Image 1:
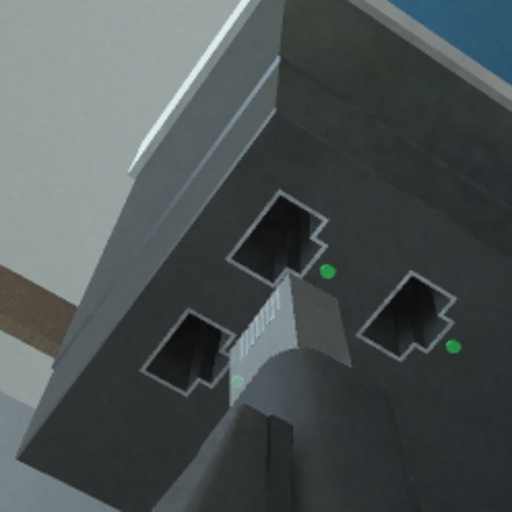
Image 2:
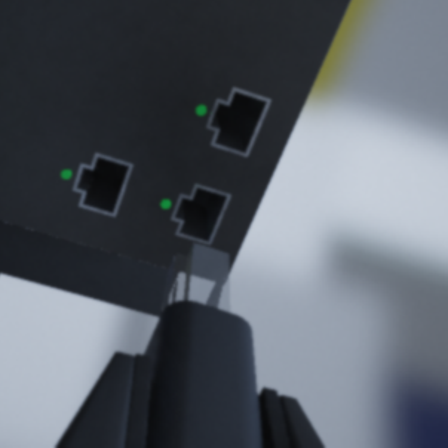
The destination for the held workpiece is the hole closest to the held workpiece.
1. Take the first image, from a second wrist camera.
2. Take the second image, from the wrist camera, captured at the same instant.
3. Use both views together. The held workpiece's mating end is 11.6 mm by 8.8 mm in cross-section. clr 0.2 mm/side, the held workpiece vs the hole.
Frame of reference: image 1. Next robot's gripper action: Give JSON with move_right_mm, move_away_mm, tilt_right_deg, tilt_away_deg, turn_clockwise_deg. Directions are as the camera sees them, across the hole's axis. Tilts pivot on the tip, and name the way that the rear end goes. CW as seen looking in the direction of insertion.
{"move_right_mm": -1.4, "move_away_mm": 0.8, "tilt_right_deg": -5, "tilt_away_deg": 3, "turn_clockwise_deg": 0}
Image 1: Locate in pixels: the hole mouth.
[276, 239]
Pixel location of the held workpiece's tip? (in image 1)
[283, 323]
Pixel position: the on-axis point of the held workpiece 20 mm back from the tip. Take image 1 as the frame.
[298, 479]
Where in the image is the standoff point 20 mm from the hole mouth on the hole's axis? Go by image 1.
[269, 349]
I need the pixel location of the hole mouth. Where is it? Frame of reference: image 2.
[203, 214]
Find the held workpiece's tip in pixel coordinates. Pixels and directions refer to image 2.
[200, 271]
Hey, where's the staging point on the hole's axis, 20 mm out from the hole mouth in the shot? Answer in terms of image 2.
[207, 278]
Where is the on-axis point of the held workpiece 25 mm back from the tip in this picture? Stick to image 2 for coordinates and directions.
[191, 414]
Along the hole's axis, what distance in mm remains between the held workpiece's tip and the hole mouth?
16.9 mm
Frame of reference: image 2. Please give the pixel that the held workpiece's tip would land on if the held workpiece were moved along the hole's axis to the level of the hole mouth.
[197, 219]
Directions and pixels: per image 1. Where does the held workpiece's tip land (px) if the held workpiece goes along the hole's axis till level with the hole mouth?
[287, 234]
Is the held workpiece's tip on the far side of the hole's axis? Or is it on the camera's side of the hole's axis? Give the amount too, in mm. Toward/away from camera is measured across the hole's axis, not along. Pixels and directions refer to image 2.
far side, 1.0 mm
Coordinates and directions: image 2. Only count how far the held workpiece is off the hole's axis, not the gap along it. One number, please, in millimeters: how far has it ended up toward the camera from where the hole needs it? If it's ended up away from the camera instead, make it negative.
-1.0 mm
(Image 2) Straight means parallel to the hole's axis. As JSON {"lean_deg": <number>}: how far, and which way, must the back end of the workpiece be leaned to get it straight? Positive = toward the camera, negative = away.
{"lean_deg": 3.8}
